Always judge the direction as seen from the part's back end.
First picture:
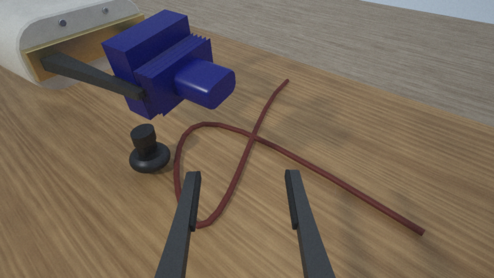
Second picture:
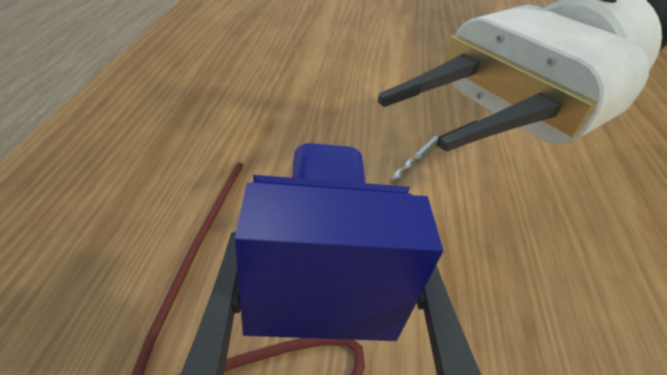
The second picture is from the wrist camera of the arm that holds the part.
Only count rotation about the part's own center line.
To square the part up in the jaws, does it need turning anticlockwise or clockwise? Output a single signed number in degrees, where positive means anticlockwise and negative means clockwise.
+7.1
